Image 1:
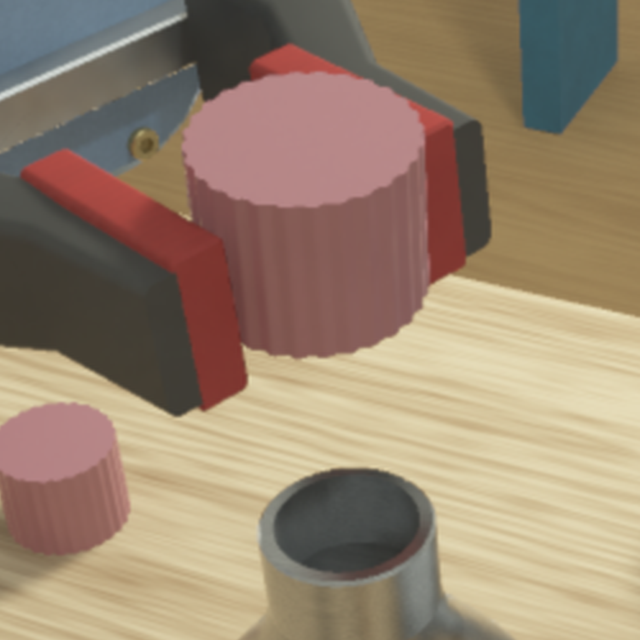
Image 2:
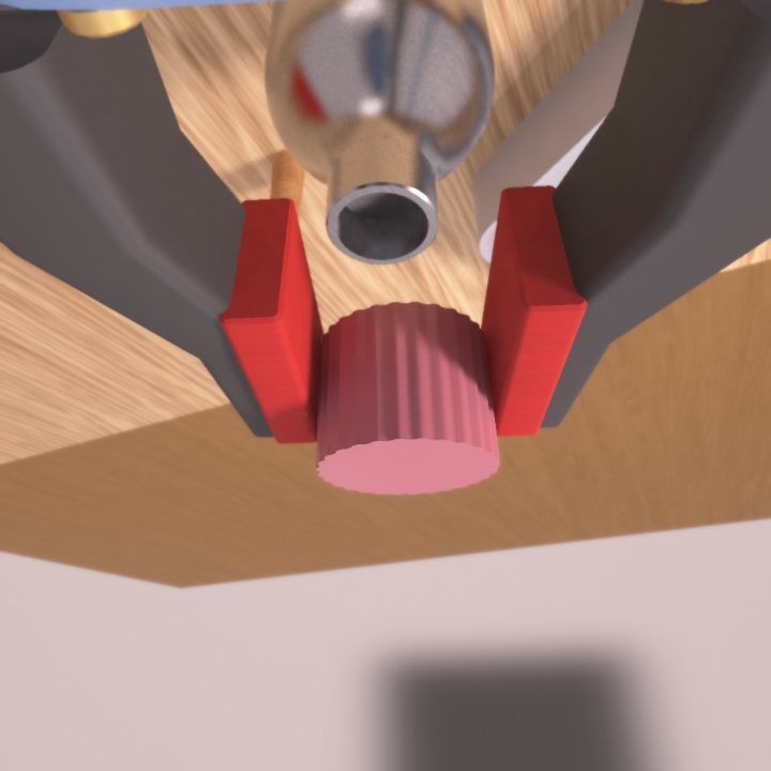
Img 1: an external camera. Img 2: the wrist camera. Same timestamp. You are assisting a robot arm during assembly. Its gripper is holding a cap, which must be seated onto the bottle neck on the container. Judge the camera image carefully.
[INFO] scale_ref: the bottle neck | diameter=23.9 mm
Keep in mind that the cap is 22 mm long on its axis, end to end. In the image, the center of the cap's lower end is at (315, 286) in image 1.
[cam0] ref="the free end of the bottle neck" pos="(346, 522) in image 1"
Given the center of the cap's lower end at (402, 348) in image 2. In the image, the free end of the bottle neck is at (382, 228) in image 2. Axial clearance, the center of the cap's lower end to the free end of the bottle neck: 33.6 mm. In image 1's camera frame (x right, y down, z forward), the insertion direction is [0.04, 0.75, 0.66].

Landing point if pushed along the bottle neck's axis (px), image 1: (339, 491)
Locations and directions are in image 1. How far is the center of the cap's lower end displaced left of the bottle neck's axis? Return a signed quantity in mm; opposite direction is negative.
0
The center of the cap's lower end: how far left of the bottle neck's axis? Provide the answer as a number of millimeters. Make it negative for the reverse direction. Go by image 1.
0
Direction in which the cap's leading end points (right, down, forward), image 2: [-0.02, -0.90, 0.44]
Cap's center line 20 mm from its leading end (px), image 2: (407, 458)
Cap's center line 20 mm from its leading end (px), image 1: (304, 151)
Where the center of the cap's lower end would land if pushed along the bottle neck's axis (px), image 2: (397, 207)
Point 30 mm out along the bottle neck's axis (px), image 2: (384, 348)
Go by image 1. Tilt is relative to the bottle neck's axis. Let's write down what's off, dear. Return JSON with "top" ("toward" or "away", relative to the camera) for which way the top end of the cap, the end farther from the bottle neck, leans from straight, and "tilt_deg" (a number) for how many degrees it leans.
{"top": "toward", "tilt_deg": 2}
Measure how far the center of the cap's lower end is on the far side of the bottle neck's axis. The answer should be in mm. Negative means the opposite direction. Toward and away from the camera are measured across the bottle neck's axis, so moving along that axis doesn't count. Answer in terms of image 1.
+7
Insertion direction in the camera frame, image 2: [-0.02, -0.87, 0.48]
